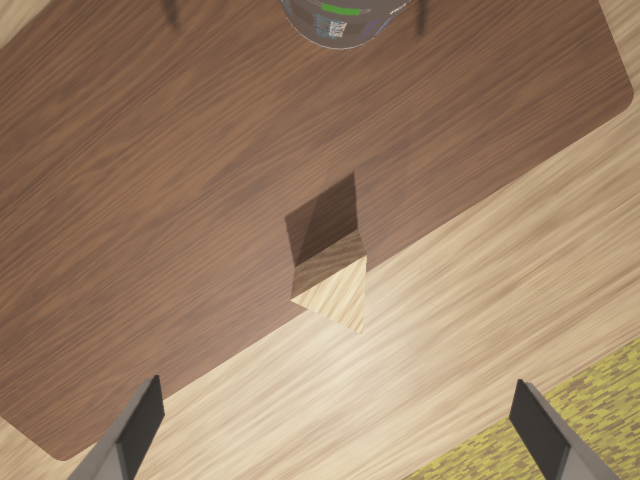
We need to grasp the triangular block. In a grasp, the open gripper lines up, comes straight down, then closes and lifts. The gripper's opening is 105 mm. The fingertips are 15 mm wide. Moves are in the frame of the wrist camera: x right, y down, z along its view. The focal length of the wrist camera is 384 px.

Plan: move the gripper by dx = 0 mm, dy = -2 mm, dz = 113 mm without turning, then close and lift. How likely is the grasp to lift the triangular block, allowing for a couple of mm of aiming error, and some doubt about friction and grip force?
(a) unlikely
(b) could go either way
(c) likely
b

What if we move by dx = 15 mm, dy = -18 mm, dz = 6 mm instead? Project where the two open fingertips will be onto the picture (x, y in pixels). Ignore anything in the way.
(217, 330) and (548, 334)
